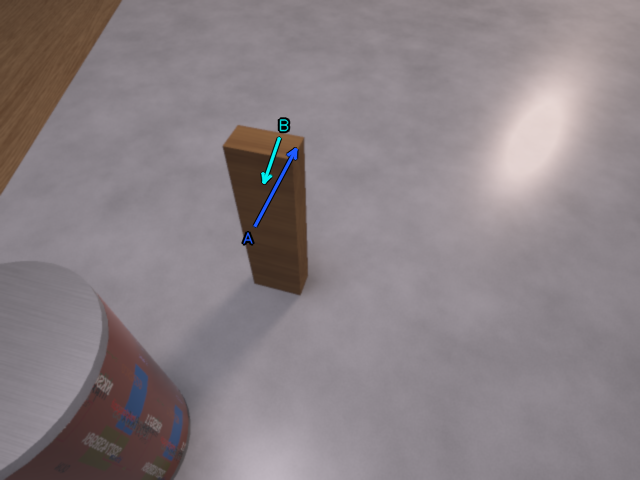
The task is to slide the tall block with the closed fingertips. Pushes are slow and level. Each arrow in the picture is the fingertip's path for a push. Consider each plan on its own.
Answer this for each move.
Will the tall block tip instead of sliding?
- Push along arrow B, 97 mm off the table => Yes.
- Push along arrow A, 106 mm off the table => Yes.
